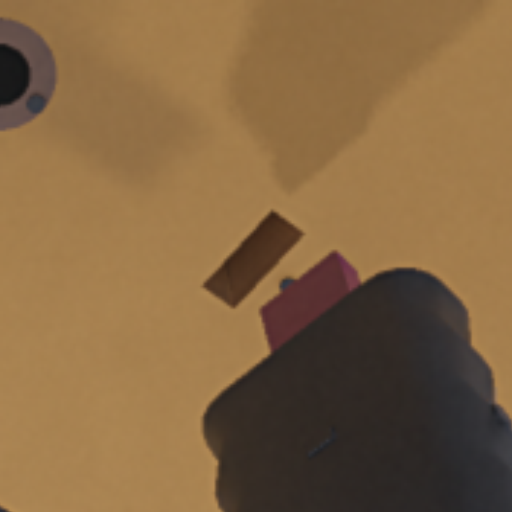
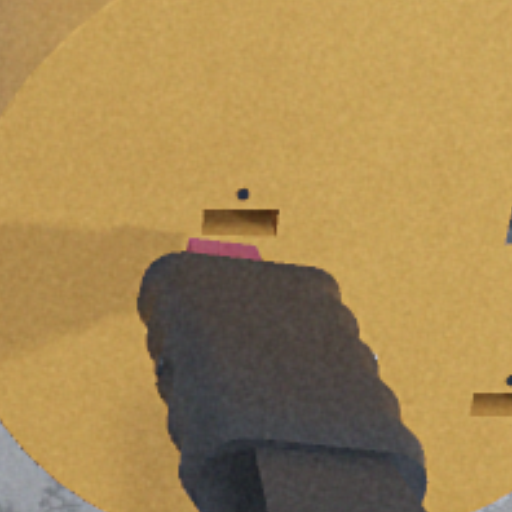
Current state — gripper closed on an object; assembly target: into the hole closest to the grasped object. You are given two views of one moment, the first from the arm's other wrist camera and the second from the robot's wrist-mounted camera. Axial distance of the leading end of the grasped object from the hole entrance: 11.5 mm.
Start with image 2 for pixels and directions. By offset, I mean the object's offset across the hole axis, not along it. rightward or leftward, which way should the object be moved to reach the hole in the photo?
rightward

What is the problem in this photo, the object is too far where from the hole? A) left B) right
A

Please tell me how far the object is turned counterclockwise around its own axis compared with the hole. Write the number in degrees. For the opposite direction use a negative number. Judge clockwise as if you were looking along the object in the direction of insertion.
-8

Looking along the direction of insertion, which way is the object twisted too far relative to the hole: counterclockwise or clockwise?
clockwise

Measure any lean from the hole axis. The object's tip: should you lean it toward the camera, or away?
toward

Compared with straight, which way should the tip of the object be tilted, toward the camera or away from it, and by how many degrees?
Toward the camera, 4°

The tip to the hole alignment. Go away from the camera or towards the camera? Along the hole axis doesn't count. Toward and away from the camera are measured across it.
Away

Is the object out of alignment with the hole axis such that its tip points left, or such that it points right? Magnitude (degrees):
4° left

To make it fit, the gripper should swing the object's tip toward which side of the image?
Right
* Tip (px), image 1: (306, 287)
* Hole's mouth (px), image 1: (253, 260)
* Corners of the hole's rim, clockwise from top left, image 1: (272, 209), (305, 233), (234, 309), (201, 286)
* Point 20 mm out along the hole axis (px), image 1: (273, 350)
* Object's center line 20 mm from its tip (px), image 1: (340, 400)
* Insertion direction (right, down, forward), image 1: [-0.02, -0.52, 0.85]
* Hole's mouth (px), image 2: (240, 222)
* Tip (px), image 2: (219, 250)
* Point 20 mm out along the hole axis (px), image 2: (258, 291)
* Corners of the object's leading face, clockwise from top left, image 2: (189, 237), (254, 245), (249, 264), (185, 256)
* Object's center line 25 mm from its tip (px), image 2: (250, 332)
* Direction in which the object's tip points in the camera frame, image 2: [-0.06, -0.45, 0.89]
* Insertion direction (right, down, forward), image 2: [-0.02, -0.52, 0.85]
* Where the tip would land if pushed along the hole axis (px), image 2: (210, 212)
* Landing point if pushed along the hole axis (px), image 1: (293, 238)
